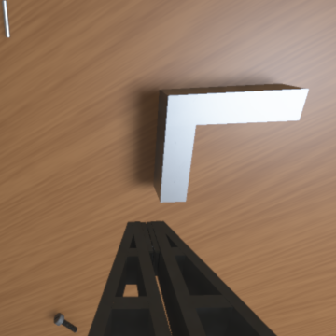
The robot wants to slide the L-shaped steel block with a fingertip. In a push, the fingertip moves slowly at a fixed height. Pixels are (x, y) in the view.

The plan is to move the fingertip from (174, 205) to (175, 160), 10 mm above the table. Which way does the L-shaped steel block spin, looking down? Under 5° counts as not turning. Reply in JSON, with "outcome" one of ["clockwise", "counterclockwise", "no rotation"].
{"outcome": "clockwise"}
